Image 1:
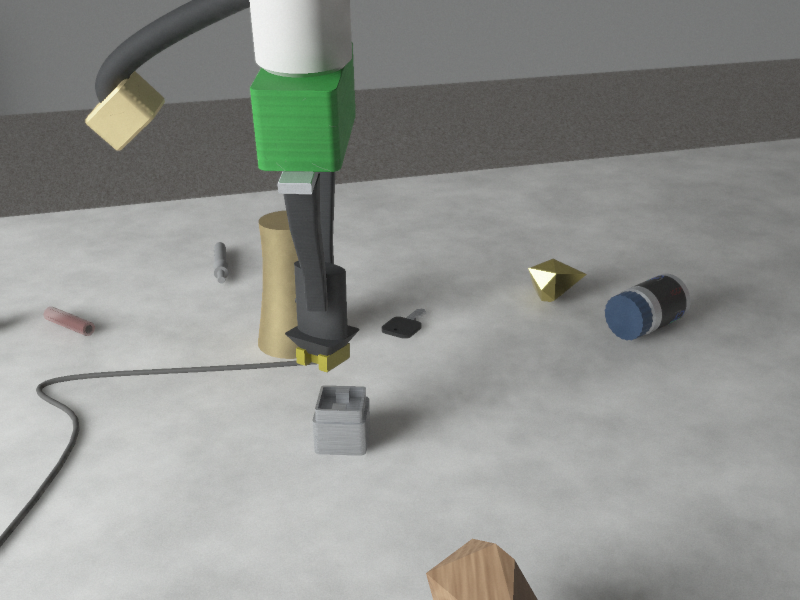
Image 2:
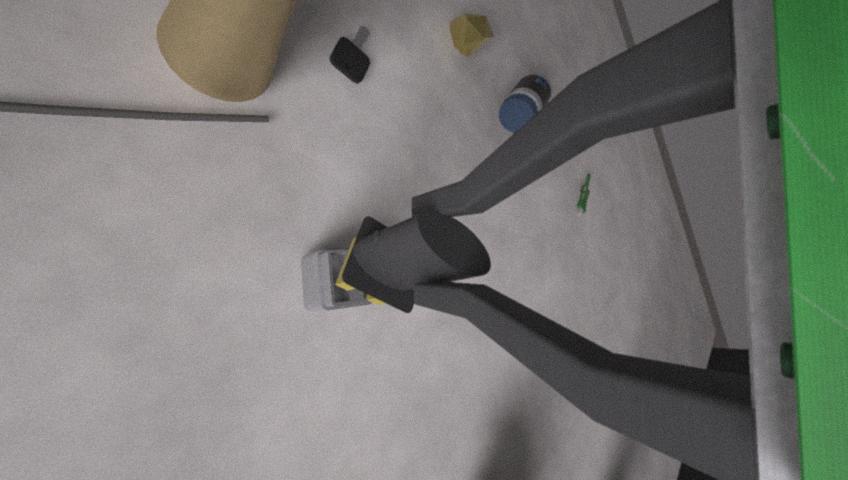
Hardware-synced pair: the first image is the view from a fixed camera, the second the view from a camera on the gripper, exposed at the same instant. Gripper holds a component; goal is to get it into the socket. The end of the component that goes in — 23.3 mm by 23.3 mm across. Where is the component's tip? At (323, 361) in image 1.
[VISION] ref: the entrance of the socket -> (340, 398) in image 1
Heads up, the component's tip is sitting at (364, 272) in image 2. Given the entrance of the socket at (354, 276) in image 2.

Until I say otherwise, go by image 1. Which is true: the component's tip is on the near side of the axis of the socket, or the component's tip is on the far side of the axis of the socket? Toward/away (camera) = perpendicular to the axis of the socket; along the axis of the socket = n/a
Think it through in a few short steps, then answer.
Image 1: tip at (323, 361), socket at (340, 398)
Image 2: tip at (364, 272), socket at (354, 276)
Let g be the gap along the axis, d the offset away from image 1's camera, and s the offset to the right in image 1
s ≈ -9.6 mm
In image 1 it looks 22.9 mm out along the axis: 0.85 g + 0.53 d + 0.01 s = 22.9
In image 2 it looks -0.8 mm across the axis (down is positive): -1.0 d - 0.06 s = -0.8
Solving: g = 26.2 mm, d = 1.4 mm
So: far side
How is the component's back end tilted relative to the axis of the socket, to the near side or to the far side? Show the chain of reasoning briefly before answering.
If it were straight, the component would be seen about 60° from end-on
It's seen about 63° from end-on
Its back end leans 63 - 60 = 3° to the far side, so its tip points to the near side
So: far side
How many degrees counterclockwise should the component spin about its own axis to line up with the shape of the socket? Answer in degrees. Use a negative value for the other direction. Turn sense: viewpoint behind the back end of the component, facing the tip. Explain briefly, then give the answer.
Across its tip, its midline runs from (309, 356) to (338, 365)
Matched to the socket, that would run from (305, 360) to (341, 361)
So it's rolled about 29° clockwise
So: 29
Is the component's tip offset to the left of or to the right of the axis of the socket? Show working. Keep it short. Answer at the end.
Tip at (323, 361), socket at (340, 398)
Gap along the axis ≈ 26.3 mm
Pushed straight in, it lands at (325, 397)
Its miss has a component of 15.4 px left
Scale that way ≈ 1.61 px/mm
Offset = 15.4 / 1.61 = 9.6 mm
So: left
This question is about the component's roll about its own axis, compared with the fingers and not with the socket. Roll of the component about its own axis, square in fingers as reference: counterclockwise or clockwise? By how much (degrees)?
29° clockwise
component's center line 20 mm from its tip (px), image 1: (322, 331)
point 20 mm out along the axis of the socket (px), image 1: (339, 370)
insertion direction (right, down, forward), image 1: [0.00, 0.90, 0.44]
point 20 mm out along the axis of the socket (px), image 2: (375, 272)
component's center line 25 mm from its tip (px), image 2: (395, 262)
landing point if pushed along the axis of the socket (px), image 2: (338, 277)
